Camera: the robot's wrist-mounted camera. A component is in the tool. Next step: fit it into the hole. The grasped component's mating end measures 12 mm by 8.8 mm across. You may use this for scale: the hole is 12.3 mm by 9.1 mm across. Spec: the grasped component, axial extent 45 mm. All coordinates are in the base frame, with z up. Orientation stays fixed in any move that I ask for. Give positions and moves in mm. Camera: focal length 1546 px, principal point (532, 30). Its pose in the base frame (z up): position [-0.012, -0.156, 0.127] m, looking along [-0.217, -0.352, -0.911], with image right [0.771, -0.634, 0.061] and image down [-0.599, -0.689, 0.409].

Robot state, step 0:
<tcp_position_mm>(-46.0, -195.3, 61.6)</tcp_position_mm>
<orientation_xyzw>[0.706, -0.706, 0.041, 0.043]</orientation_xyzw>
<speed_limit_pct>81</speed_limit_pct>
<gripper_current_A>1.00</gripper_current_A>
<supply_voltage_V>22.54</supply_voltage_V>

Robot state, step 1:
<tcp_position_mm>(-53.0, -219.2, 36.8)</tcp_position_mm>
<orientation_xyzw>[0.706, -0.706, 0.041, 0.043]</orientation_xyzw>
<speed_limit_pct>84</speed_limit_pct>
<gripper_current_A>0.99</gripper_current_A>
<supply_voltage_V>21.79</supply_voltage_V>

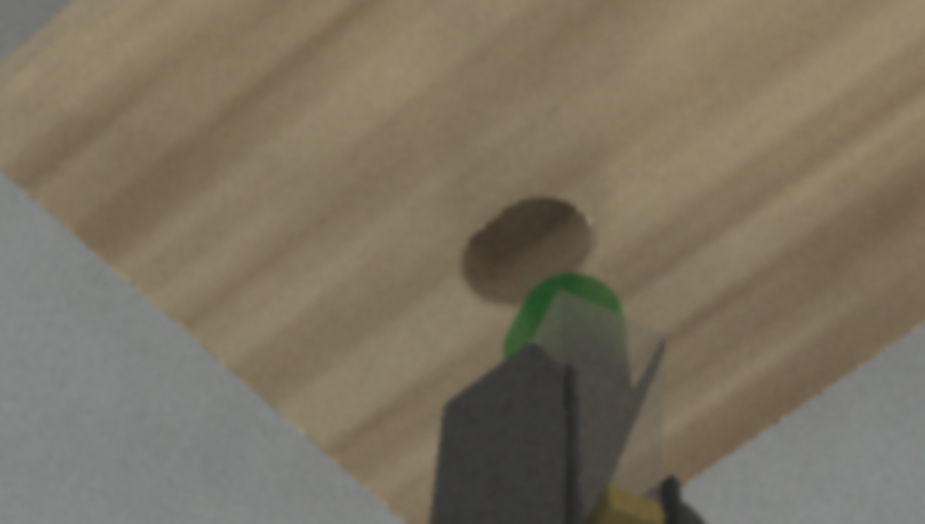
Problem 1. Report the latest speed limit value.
84%
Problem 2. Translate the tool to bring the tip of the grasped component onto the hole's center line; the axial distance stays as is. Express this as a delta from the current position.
(0.0, 4.1, 0.0)
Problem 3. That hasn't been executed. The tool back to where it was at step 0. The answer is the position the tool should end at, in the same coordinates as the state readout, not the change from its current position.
(-46.0, -195.3, 61.6)
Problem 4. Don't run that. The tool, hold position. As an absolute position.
(-53.0, -219.2, 36.8)
